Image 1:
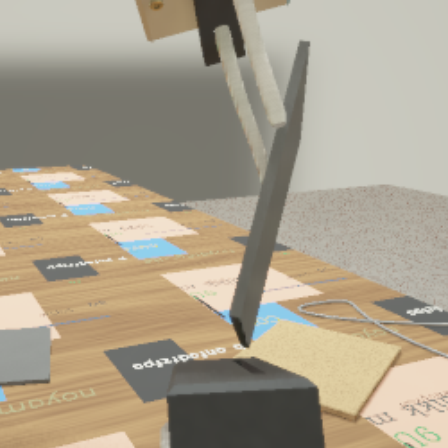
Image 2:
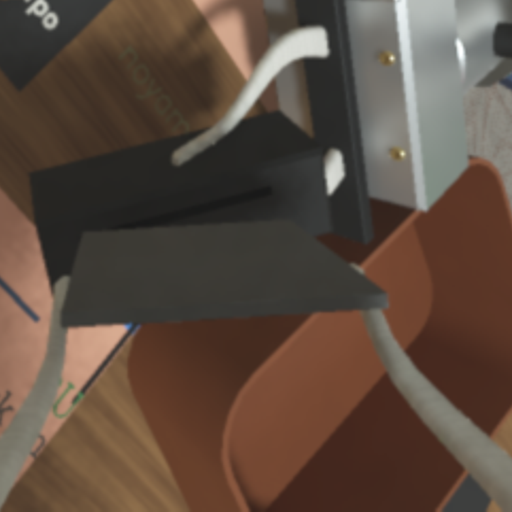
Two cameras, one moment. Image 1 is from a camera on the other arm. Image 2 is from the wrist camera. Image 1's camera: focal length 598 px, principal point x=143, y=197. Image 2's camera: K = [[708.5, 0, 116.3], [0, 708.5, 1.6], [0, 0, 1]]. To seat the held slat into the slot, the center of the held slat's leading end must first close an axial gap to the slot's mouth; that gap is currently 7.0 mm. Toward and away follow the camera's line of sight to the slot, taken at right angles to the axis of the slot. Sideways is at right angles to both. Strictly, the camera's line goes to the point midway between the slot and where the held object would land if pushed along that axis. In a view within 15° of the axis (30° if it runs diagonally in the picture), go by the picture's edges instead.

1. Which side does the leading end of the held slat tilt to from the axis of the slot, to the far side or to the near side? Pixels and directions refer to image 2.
Far side

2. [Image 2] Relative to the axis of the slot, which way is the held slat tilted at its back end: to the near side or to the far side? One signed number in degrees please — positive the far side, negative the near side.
-21

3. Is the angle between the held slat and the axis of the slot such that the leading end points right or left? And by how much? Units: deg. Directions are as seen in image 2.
0°

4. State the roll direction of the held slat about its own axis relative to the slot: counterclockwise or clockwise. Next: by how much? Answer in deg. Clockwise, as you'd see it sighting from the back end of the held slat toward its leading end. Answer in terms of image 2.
Clockwise, 9°

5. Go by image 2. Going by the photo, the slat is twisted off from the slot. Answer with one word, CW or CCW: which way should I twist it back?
CCW
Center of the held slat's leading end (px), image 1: x=240, y=335
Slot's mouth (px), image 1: x=245, y=365
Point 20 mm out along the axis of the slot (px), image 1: x=238, y=280
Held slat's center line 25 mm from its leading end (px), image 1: x=264, y=237
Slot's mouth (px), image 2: x=178, y=215
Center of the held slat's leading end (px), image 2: x=186, y=230
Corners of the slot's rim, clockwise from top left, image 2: x=79, y=236, x=271, y=185, x=273, y=194, x=81, y=245
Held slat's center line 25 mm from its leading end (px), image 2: x=197, y=252
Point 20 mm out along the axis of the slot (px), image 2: x=199, y=256
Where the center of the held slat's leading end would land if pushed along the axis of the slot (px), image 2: x=179, y=216
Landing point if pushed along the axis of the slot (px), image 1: x=243, y=365

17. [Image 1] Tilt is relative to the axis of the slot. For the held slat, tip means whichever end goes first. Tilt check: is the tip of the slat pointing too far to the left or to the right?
left

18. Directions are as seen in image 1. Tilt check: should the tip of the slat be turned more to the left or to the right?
right

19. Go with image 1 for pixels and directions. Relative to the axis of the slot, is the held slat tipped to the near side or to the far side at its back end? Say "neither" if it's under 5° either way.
Far side

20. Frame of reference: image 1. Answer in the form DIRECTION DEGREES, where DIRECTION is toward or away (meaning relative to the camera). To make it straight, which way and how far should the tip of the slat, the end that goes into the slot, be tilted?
away 8
